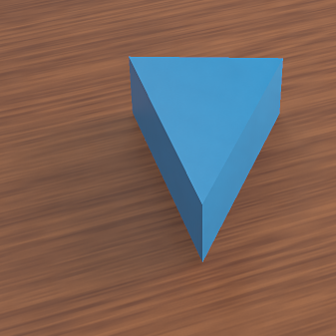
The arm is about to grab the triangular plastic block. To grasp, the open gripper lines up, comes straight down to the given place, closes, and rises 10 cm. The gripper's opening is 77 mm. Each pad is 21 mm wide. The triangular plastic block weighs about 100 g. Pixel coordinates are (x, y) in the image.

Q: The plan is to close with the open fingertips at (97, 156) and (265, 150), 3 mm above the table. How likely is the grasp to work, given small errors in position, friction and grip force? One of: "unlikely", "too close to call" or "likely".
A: too close to call
